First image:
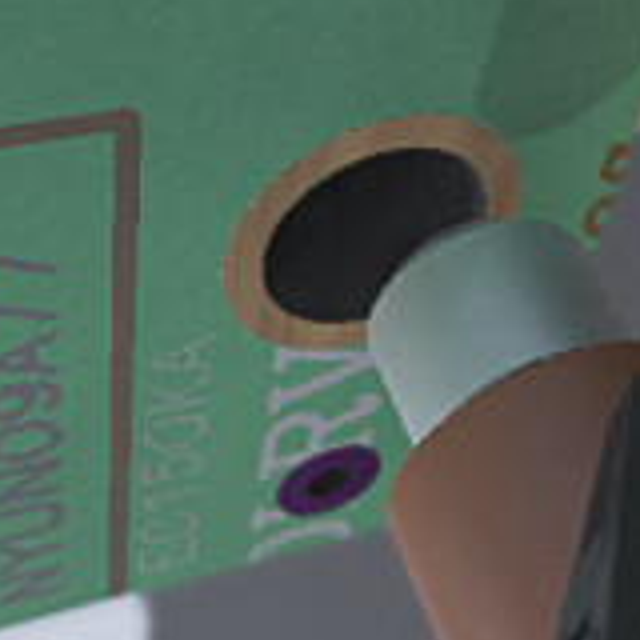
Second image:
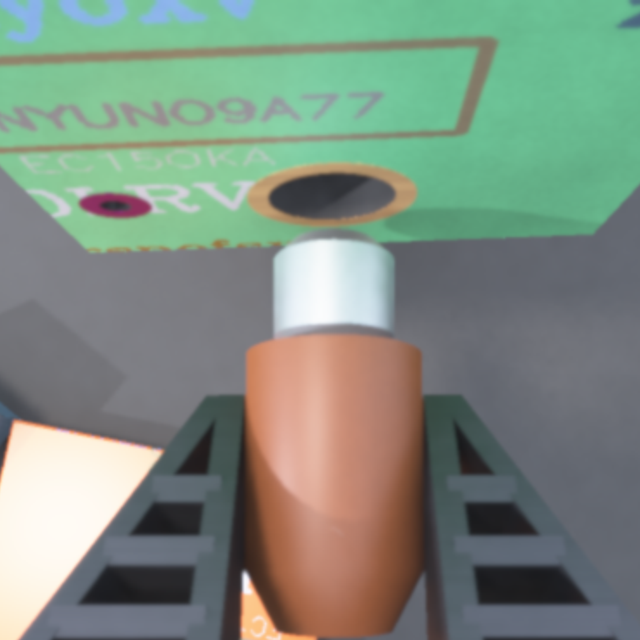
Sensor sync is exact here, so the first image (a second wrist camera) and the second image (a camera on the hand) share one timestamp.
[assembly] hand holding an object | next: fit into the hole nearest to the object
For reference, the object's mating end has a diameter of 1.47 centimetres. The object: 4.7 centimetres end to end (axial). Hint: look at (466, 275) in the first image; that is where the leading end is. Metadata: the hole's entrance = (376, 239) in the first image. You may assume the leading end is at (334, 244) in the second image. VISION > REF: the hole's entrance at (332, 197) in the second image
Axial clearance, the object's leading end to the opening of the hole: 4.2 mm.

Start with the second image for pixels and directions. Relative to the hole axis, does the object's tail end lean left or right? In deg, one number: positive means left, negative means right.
2

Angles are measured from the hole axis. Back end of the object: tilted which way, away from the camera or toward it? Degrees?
Toward the camera, 3°

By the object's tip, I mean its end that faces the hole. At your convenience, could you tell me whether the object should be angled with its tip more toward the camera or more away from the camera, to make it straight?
Toward

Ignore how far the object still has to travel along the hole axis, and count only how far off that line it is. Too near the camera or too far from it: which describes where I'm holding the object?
Too far from it.

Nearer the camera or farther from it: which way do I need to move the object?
Nearer the camera.
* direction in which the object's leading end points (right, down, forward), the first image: [-0.40, -0.84, 0.36]
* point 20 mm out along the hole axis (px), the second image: (337, 365)
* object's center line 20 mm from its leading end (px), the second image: (334, 404)
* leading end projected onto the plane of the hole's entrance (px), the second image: (333, 210)
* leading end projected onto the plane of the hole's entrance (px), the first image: (438, 226)

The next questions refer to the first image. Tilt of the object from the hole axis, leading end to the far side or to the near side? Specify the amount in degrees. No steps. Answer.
0°

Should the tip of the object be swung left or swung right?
It should be swung left.

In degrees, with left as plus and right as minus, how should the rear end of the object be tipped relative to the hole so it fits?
-3°
